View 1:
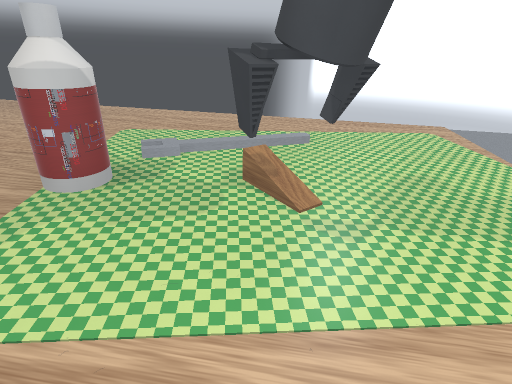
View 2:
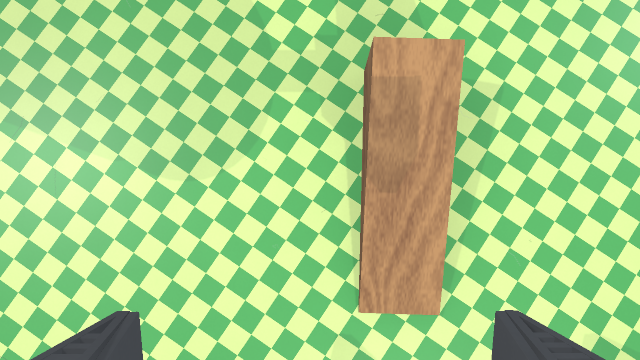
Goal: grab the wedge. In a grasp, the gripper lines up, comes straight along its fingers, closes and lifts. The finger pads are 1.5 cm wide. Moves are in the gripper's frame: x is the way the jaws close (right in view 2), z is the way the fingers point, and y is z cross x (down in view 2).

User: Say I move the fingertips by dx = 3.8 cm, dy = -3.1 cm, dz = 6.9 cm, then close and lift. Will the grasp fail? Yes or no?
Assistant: Yes
